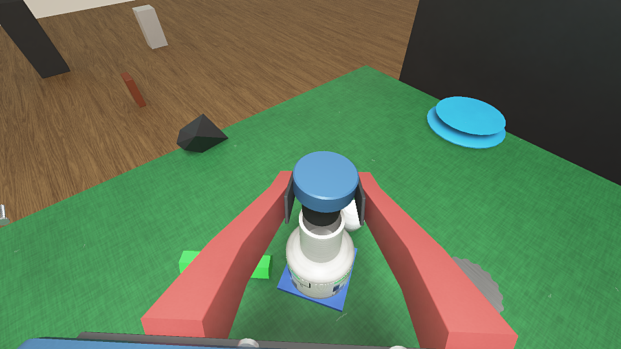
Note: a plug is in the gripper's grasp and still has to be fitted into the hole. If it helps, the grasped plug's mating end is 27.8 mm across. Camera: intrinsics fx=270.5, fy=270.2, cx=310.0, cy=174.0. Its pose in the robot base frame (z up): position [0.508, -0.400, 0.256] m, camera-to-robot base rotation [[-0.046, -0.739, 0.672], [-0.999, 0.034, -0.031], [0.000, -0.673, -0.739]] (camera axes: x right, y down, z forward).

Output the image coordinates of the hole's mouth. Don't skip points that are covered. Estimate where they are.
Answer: (321, 218)

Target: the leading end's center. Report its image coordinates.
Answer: (320, 210)

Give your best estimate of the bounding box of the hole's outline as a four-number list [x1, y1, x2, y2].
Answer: [302, 202, 341, 235]

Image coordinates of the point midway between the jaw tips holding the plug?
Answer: (324, 183)

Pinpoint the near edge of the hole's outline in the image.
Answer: (321, 235)

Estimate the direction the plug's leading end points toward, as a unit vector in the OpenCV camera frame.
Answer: [-0.05, 0.68, 0.73]

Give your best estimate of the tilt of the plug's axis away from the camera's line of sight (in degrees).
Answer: 35.7°

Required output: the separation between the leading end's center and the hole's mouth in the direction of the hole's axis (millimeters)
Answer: 12.1 mm

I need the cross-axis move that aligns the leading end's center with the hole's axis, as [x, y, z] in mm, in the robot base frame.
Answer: [1.4, -1.2, 0.0]

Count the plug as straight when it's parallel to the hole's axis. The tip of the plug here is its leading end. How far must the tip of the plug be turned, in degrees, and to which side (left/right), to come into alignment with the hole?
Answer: 3.0 degrees, right

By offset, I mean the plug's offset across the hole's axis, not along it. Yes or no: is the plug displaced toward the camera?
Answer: Yes

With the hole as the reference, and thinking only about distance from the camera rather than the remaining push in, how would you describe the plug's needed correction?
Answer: Further from the camera

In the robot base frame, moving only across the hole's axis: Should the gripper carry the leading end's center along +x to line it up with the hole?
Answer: yes

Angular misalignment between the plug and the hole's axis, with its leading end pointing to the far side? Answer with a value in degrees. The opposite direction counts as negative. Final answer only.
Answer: -0.7

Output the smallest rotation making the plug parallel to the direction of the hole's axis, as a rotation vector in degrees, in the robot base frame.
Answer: [-3, 0, 0]

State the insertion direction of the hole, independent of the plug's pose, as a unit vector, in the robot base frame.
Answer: [0.00, 0.00, -1.00]
